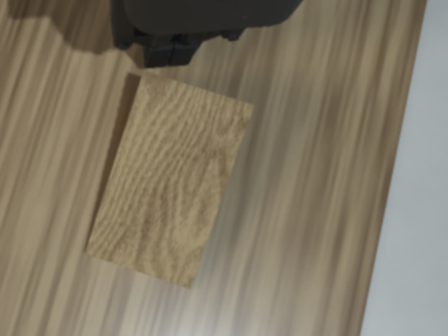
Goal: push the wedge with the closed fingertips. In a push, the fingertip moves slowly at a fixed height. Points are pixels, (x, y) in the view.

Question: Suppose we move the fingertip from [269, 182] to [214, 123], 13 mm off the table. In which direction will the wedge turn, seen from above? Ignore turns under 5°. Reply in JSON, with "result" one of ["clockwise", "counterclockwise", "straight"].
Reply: {"result": "counterclockwise"}
